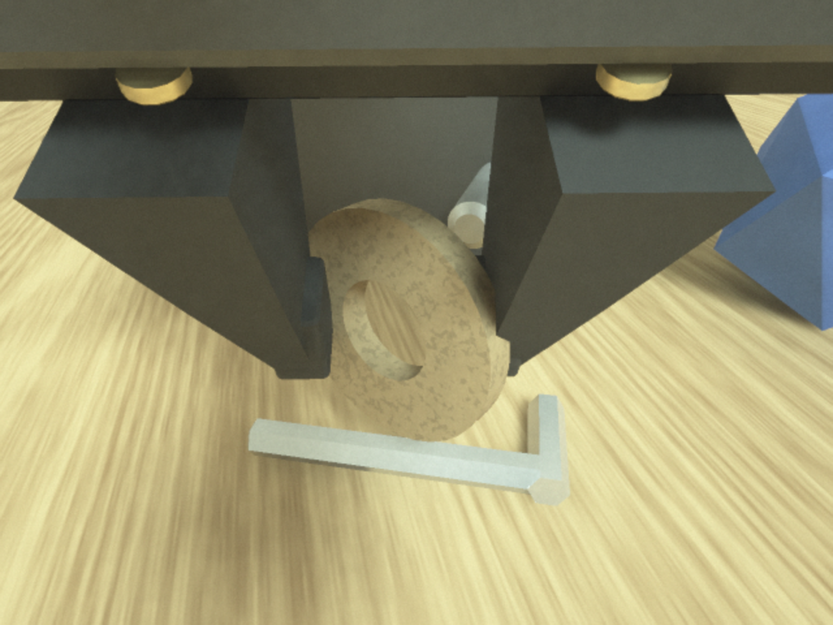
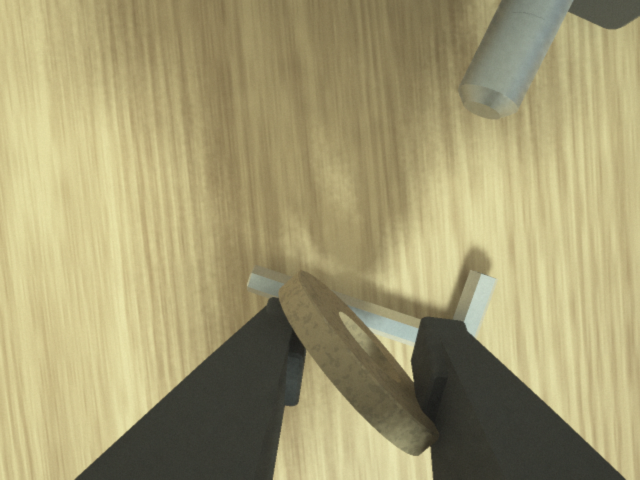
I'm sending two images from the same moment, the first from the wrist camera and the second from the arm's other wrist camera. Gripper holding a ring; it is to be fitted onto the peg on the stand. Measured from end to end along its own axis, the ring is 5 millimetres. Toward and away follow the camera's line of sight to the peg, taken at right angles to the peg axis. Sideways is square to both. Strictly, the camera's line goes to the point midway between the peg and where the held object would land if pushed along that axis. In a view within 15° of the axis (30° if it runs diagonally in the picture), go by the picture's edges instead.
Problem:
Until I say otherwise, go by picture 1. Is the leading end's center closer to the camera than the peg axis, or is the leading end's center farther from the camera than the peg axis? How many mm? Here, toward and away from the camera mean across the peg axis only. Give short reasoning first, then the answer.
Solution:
Picture 1: leading end at (403, 318), peg at (469, 229)
Picture 2: leading end at (369, 345), peg at (481, 110)
Let g be the gap along the axis, d the offset away from picture 1's camera, and s the offset to the right in picture 1
s ≈ -1.8 mm
In picture 1 it looks 15.7 mm out along the axis: 0.43 g + 0.9 d + 0.02 s = 15.7
In picture 2 it looks 41.5 mm out along the axis: 0.95 g + 0.24 d + 0.18 s = 41.5
Solving: g = 45.0 mm, d = -4.0 mm
=> closer, 4.0 mm
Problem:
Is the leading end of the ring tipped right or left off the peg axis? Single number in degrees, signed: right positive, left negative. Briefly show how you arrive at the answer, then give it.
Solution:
Leading end at (403, 318)
10 mm back along its center line: (356, 347)
If it were straight, that would be at (380, 355)
The difference has a component of 25.1 px left
At about 7.51 px/mm, that's 25.1 / 7.51 = 3.3 mm
Its rear end leans asin(3.3 / 10) = 19° that way, so its leading end points right
=> 19
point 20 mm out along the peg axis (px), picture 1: (446, 270)
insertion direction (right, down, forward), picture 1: [0.31, -0.49, 0.81]
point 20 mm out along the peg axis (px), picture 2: (429, 215)
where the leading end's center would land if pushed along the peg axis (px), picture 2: (489, 104)
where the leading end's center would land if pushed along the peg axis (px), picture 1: (470, 210)
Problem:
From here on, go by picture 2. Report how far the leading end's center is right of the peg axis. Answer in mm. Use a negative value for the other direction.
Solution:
0.8
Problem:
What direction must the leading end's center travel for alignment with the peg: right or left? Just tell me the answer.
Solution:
left
